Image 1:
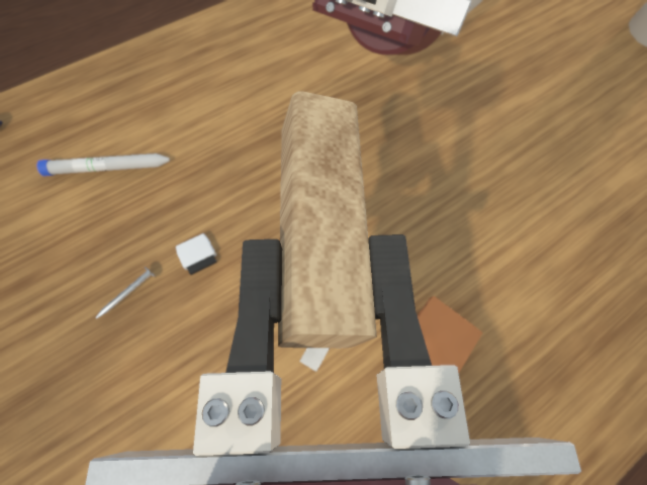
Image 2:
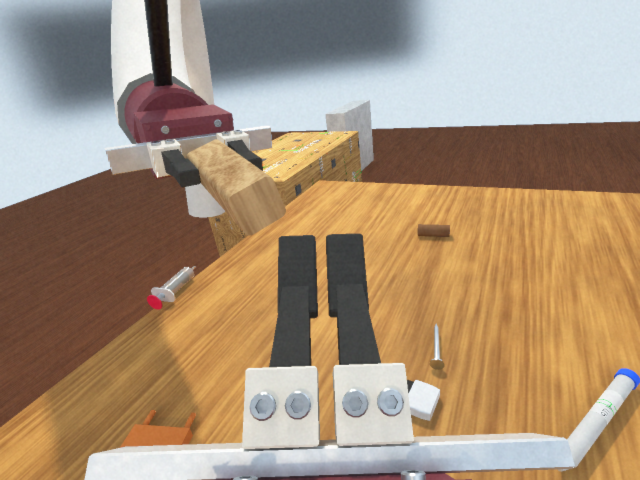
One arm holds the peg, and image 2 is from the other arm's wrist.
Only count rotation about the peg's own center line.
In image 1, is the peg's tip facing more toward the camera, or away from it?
Away
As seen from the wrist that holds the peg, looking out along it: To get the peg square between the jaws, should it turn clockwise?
No
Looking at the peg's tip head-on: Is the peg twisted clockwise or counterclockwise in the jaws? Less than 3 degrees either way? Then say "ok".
Counterclockwise
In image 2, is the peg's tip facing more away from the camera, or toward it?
Toward
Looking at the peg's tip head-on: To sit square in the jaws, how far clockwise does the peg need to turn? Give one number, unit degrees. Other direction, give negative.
18
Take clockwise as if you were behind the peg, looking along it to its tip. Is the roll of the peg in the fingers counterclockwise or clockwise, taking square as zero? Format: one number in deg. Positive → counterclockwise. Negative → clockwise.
-18
